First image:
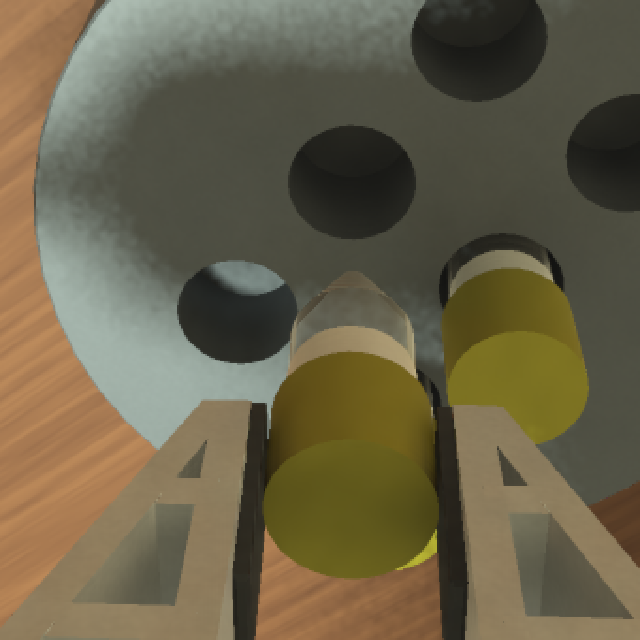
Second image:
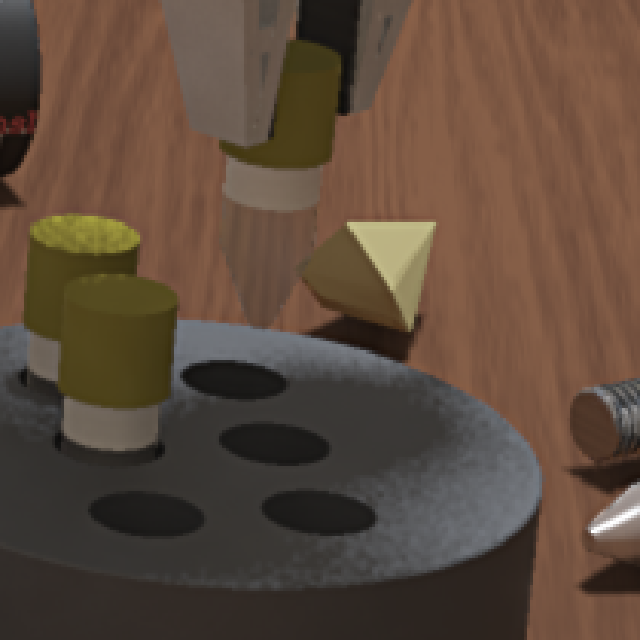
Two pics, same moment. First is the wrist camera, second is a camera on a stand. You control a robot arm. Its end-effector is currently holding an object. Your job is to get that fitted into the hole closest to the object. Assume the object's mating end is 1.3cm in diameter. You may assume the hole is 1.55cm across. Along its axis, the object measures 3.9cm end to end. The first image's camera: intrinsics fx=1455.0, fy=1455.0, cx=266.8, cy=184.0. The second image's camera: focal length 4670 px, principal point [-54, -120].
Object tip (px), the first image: [353, 283]
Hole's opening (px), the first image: [351, 183]
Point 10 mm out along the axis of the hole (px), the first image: [351, 223]
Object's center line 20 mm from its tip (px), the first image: [351, 385]
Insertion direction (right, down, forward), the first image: [0.06, -0.45, 0.89]
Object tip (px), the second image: [259, 325]
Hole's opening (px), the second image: [275, 443]
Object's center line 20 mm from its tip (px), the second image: [272, 189]
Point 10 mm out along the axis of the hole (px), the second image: [281, 376]
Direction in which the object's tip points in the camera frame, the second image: [-0.07, 0.96, 0.27]
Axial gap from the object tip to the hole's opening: 0.016 m
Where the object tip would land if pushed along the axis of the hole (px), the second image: [249, 434]
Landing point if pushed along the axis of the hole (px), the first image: [353, 215]
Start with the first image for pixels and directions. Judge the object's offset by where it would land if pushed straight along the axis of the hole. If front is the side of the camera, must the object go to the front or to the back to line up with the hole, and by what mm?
To the front, 4 mm.
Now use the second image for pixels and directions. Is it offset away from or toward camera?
Away
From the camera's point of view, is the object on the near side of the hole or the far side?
The far side.
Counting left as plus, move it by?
-4 mm
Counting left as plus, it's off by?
4 mm
